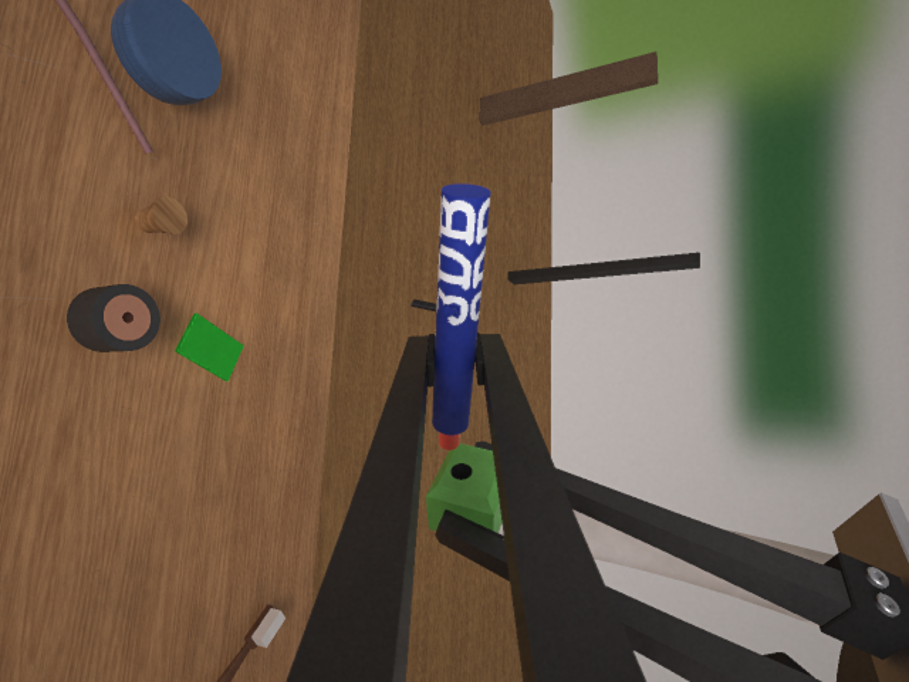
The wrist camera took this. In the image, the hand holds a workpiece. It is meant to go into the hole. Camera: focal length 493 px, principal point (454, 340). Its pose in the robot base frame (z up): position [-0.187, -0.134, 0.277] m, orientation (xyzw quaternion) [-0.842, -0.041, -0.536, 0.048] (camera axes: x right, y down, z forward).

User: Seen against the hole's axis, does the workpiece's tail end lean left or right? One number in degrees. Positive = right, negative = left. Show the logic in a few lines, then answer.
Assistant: Tip at (449, 443)
50 mm back along its center line: (461, 262)
If it were straight, that would be at (440, 262)
The difference has a component of 21.0 px right
At about 4.94 px/mm, that's 21.0 / 4.94 = 4.3 mm
Its tail end leans asin(4.3 / 50) = 5° that way, so its tip points left
=> 5
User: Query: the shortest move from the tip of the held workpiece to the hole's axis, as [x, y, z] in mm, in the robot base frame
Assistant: [1.2, 0.1, 2.7]
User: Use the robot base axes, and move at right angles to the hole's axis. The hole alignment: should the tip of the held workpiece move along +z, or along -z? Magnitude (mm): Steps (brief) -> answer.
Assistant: Move right ≈ 2.9 mm, along [0.42, 0.06, 0.90]
Move farther from the camera ≈ -0.1 mm, along [0.68, 0.64, -0.36]
z: 2.9 × 0.9 + -0.1 × -0.36 = 2.6 mm
=> 2.6 mm +z
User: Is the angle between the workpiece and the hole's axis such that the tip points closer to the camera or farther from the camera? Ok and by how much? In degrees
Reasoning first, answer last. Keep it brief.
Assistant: Tip at (449, 443)
50 mm back along its center line: (461, 262)
If it were straight, that would be at (440, 262)
The difference has a component of 0.3 px closer to the camera
At about 2.0 px/mm, that's 0.3 / 2.0 = 0.2 mm
Its tail end leans asin(0.2 / 50) = 0° that way
=> 0 degrees
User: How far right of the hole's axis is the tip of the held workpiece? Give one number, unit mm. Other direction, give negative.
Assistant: -2.9
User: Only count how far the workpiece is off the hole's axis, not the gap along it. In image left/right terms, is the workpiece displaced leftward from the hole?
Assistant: Yes
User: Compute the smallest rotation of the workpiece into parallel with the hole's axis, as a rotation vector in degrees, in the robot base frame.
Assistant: [-3, -3, 2]
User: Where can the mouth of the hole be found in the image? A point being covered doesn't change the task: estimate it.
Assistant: (461, 471)
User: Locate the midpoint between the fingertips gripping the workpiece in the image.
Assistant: (454, 343)
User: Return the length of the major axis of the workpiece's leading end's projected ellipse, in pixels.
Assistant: 20
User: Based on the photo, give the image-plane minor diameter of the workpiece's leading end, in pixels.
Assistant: 15
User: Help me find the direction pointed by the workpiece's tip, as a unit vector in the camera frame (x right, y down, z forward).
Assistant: [-0.06, 0.84, 0.54]
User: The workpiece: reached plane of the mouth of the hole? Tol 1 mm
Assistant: No
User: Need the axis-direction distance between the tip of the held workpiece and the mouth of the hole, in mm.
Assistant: 10.5
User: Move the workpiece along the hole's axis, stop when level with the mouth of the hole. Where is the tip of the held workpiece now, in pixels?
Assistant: (450, 471)
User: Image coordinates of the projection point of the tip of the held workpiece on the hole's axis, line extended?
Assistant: (460, 442)
